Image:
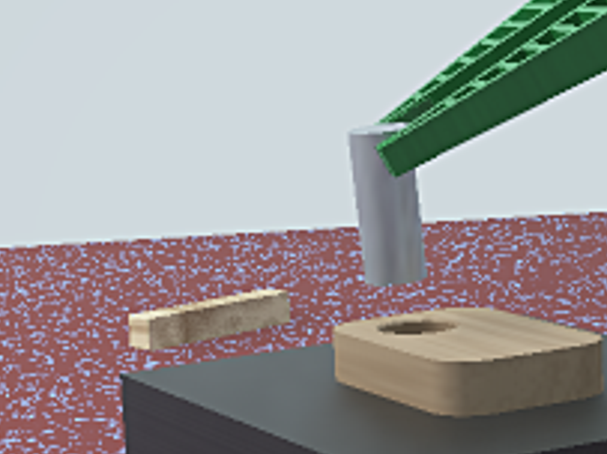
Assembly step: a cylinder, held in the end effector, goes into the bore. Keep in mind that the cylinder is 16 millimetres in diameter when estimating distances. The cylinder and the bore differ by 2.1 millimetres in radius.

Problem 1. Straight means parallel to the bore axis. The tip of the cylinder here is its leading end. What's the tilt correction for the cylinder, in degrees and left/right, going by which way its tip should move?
4° left
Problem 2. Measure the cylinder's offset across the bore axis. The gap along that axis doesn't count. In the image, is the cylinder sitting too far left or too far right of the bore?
Left
